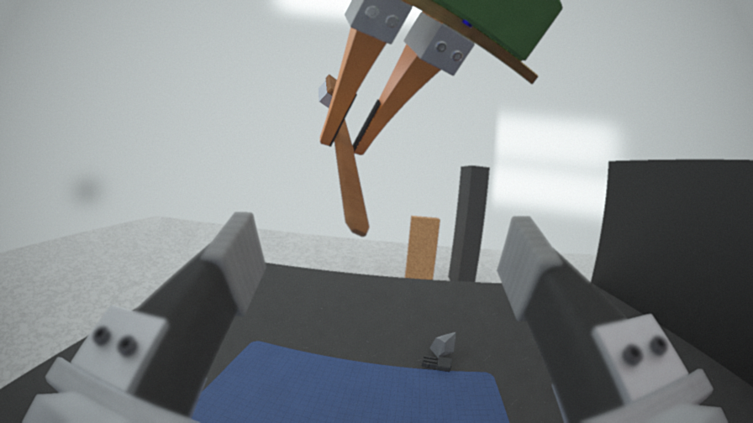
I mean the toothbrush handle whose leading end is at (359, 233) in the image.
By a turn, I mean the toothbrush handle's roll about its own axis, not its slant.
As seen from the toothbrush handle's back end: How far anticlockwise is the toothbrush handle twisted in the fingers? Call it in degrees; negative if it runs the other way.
18
